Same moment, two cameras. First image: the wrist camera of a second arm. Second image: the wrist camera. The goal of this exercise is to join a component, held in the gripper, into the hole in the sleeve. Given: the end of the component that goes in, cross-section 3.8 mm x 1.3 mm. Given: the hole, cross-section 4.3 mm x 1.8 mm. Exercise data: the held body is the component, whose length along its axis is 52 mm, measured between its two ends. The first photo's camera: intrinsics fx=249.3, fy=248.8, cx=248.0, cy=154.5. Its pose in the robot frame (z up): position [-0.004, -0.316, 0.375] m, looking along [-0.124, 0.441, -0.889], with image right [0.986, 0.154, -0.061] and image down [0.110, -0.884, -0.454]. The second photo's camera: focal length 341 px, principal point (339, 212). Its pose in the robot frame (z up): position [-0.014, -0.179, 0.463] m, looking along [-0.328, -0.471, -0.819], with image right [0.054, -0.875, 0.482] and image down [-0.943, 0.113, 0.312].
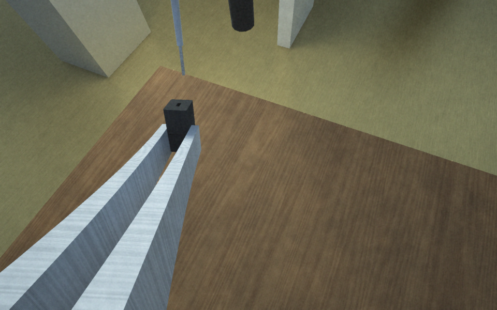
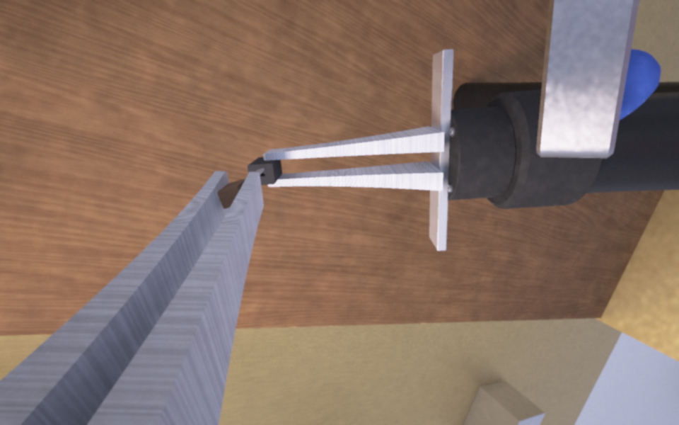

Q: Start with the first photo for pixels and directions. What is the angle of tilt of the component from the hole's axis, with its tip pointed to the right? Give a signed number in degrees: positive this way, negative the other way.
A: 0

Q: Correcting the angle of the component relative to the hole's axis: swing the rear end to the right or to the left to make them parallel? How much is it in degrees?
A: 0 degrees

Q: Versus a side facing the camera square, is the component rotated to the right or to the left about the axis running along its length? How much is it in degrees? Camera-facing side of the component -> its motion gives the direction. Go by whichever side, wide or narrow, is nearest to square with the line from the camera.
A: Can't tell exactly from this view: somewhere between 15 degrees left and 44 degrees right. A closer look or another angle would help.

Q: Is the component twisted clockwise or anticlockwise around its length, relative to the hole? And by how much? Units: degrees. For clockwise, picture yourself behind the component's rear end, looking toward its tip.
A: Can't tell exactly from this view: somewhere between 9 degrees clockwise and 29 degrees anticlockwise. I'd look again from closer, or from another side.

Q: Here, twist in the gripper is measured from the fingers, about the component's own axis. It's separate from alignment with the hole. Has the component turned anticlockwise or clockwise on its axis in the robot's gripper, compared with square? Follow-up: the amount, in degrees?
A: Hard to tell from this view: probably between 2 degrees clockwise and 36 degrees anticlockwise. A closer look or another angle would help.

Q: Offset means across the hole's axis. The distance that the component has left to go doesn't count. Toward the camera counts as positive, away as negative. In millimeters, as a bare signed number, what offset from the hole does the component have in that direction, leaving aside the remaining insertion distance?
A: 6.6

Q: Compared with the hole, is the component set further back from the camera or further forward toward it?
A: Further forward

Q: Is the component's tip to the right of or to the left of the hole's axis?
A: right

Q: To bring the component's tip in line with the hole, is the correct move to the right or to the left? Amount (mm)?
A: left, 4.7 mm
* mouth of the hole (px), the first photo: (178, 104)
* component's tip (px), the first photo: (183, 74)
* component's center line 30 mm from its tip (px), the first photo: (175, 4)
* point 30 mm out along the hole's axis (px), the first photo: (170, 46)
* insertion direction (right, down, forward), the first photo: [-0.02, 0.83, 0.56]
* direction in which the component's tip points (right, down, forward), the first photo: [-0.02, 0.83, 0.56]
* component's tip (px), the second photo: (260, 169)
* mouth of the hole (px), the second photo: (261, 174)
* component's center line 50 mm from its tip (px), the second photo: (232, 196)
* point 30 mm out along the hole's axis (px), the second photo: (248, 187)
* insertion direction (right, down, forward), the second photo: [0.01, -0.33, 0.94]
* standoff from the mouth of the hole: 18.3 mm
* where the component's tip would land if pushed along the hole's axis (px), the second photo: (267, 163)
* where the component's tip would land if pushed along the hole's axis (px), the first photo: (187, 108)
